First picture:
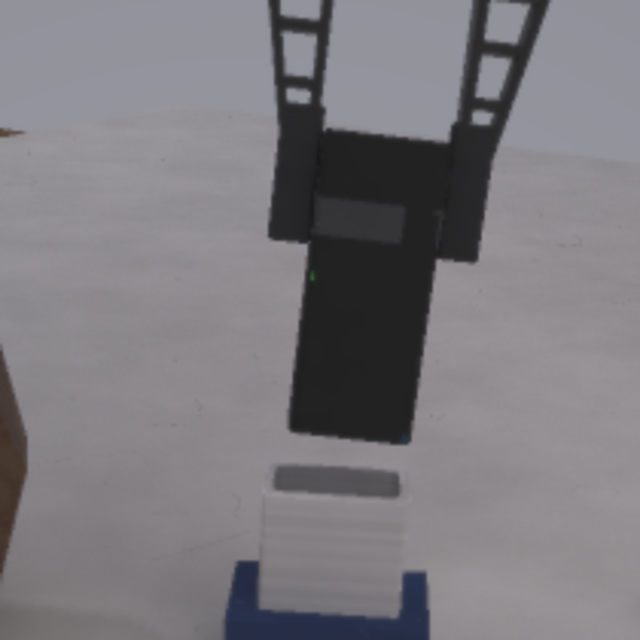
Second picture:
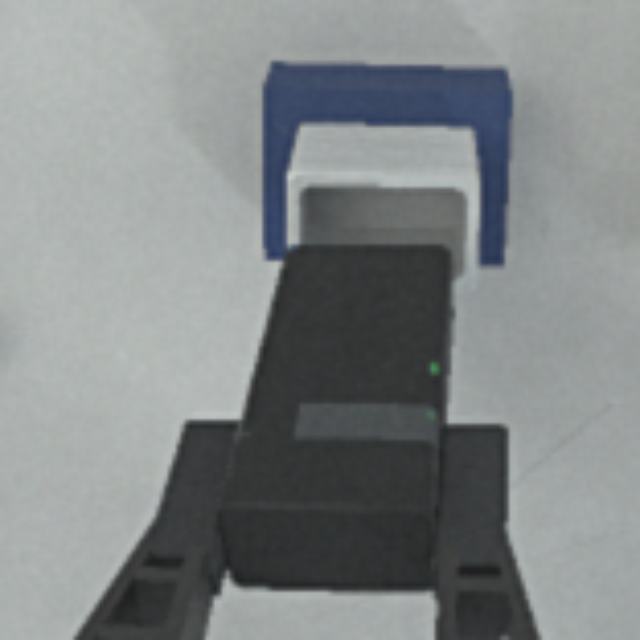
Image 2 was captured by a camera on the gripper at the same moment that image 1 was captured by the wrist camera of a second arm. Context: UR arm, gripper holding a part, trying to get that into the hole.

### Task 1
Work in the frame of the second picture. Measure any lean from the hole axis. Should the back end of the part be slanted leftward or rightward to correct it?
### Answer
It should be slanted rightward.

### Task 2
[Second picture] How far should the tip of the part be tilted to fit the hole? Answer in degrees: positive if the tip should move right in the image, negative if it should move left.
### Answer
-3°

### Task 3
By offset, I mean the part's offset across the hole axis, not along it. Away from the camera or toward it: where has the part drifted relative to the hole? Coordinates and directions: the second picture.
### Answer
Away from it

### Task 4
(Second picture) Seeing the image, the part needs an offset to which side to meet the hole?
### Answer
The right

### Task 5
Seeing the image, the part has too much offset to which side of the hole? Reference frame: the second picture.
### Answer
The left

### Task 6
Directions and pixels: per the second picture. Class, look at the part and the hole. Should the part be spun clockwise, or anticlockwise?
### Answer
clockwise

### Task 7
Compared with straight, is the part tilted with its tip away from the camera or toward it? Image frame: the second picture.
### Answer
It's tilted with its tip toward the camera.
